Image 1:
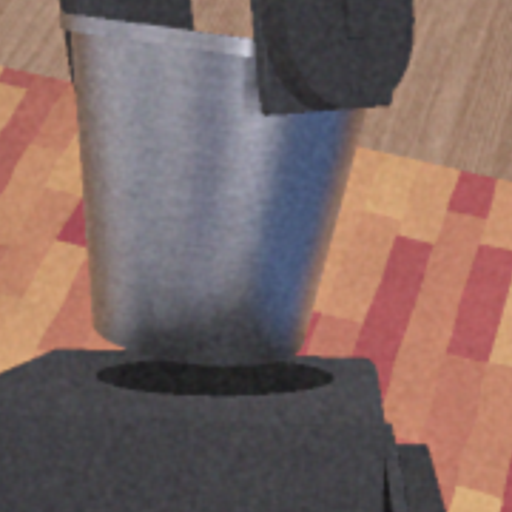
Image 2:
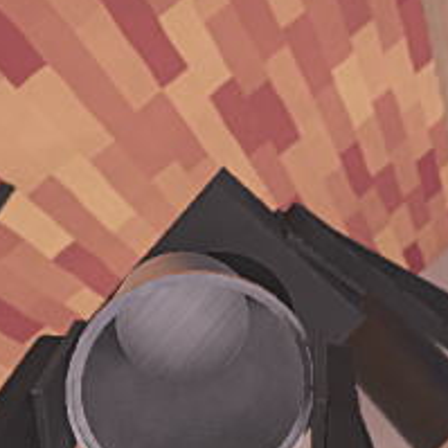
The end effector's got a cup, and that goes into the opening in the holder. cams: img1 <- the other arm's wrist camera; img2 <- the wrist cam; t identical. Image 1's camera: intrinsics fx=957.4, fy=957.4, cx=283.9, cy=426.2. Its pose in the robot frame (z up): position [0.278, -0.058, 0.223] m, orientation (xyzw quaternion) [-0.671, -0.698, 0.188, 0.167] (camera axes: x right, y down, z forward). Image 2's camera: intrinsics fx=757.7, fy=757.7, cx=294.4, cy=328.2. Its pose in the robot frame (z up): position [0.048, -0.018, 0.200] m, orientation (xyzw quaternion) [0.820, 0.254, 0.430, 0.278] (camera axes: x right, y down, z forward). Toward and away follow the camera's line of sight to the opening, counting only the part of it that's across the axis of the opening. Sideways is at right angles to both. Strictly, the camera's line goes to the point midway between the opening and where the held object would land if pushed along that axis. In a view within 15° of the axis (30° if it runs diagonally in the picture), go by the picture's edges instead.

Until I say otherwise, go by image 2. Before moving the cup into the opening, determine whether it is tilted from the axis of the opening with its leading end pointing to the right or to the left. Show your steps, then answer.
Leading end at (183, 319)
30 mm back along its center line: (191, 365)
If it were straight, that would be at (162, 363)
The difference has a component of 27.7 px to the right
At about 4.89 px/mm, that's 27.7 / 4.89 = 5.7 mm
Its rear end leans asin(5.7 / 30) = 11° that way, so its leading end points to the left
Answer: Left
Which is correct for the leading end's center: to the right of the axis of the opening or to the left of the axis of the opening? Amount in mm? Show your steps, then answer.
Leading end at (183, 319), opening at (222, 323)
Gap along the axis ≈ 5.7 mm
Pushed straight in, it lands at (186, 312)
Its miss has a component of 37.1 px to the left
Scale that way ≈ 4.01 px/mm
Offset = 37.1 / 4.01 = 9.3 mm
Answer: Left, 9.3 mm
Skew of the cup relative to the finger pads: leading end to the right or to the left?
Left
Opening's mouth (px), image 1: (216, 374)
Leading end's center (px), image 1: (199, 330)
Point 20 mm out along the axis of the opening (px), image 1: (217, 242)
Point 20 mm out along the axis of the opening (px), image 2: (214, 350)
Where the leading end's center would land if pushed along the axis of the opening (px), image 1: (199, 365)
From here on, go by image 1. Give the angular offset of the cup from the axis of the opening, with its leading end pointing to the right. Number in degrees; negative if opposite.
-5
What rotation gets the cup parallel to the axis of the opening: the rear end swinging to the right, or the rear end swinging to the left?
Left
